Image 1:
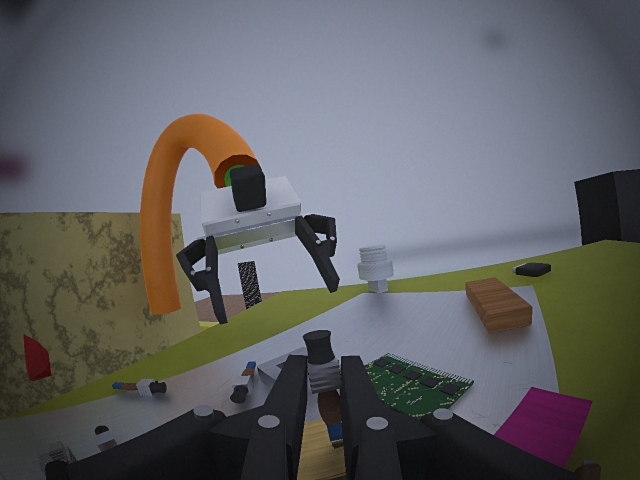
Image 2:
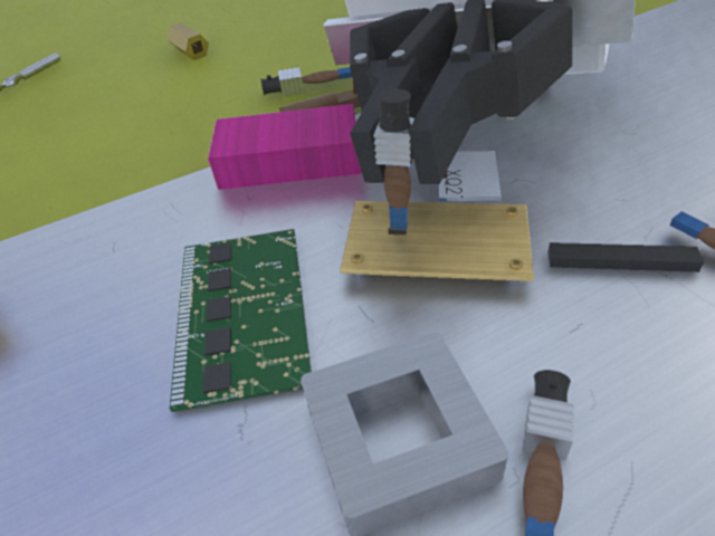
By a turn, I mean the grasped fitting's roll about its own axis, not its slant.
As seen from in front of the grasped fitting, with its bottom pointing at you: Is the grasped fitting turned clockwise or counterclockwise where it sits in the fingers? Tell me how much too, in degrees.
8 deg clockwise

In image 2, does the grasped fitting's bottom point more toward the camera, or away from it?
away

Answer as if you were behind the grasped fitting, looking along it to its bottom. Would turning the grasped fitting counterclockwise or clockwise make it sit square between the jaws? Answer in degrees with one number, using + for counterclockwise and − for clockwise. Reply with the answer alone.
-8
